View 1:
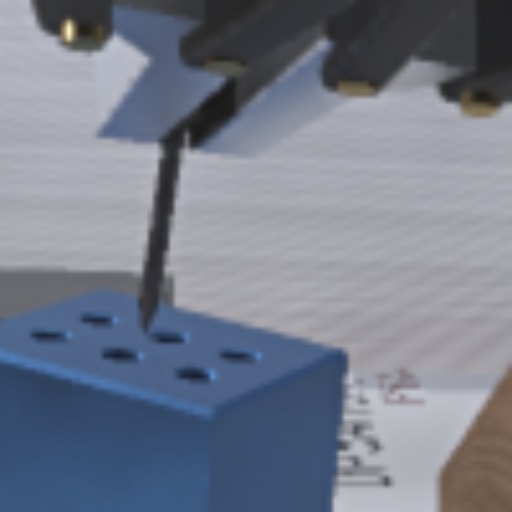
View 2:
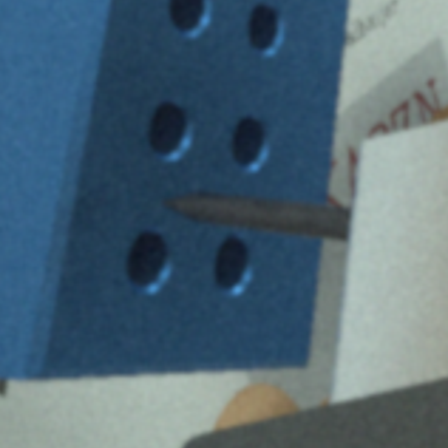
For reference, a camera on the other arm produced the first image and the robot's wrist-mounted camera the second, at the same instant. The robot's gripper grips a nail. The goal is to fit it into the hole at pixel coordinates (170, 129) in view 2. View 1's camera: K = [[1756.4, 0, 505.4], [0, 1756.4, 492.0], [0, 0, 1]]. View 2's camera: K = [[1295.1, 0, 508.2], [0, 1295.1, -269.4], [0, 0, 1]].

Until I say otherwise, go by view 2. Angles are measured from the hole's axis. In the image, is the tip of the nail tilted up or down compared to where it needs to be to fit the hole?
up

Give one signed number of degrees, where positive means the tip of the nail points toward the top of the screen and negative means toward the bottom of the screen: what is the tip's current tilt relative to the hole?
3

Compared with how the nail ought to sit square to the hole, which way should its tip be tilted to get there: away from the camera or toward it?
Away from the camera

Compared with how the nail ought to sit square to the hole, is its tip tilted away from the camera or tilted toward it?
Toward it

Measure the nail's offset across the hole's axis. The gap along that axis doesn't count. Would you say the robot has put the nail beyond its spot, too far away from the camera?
No

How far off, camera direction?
5.8 mm too close to the camera.

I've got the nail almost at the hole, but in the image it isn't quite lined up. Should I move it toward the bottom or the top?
top

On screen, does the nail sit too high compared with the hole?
No

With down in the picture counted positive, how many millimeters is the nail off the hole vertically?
6.5 mm
